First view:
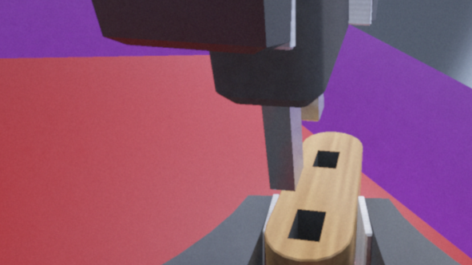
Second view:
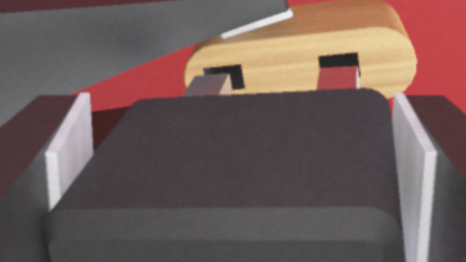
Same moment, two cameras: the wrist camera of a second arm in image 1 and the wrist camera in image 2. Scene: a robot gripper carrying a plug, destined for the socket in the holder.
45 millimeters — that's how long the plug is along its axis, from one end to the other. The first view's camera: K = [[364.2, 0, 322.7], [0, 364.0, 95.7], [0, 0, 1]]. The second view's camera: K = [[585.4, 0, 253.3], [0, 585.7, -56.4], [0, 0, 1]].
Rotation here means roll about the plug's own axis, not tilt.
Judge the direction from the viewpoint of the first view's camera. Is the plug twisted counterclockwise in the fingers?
Yes

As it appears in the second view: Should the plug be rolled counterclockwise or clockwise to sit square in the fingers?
Clockwise

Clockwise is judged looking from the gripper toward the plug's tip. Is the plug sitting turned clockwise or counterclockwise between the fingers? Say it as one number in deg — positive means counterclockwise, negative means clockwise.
9

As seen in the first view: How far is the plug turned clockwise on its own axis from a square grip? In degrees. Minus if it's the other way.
-9
